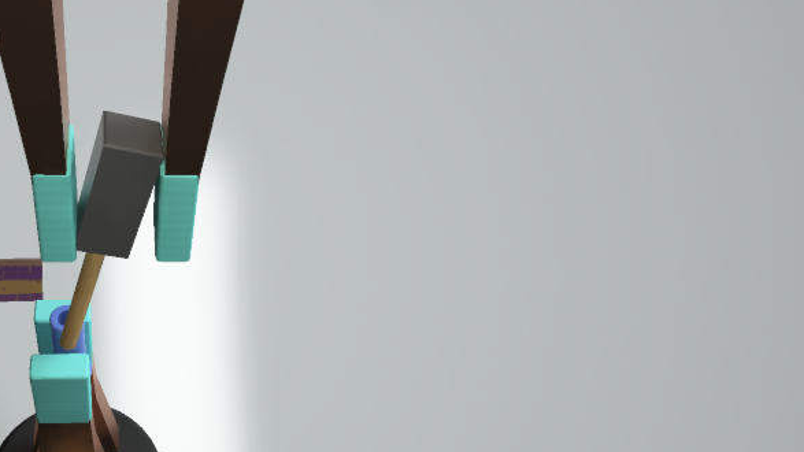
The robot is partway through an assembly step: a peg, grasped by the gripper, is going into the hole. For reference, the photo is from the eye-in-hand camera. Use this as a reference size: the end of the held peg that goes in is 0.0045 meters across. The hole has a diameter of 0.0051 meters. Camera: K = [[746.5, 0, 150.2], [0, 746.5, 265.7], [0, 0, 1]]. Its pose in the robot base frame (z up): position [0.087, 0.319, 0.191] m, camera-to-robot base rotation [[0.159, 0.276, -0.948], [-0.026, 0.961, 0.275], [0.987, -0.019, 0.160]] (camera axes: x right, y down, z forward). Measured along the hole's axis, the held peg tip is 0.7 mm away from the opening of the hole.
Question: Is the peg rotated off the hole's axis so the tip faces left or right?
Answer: left
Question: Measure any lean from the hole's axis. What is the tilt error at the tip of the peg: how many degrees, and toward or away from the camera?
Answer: 5° toward the camera
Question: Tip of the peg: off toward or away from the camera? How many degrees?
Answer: Toward, 5°
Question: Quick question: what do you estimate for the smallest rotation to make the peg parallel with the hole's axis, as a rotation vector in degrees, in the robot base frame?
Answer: [12, 8, 5]
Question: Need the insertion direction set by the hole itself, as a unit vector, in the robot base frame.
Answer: [-0.57, 0.82, 0.08]
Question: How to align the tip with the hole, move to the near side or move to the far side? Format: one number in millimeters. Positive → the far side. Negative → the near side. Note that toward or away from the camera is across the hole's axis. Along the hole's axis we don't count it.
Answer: 9
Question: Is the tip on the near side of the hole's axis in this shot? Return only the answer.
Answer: yes
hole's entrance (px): (66, 317)
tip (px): (67, 343)
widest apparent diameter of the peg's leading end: 17 px
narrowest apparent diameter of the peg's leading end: 13 px
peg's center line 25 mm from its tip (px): (87, 279)
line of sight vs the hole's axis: 35°
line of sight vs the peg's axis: 40°
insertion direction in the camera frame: [-0.03, 0.63, 0.78]
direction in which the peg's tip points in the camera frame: [-0.27, 0.69, 0.68]
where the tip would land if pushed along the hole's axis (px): (67, 344)
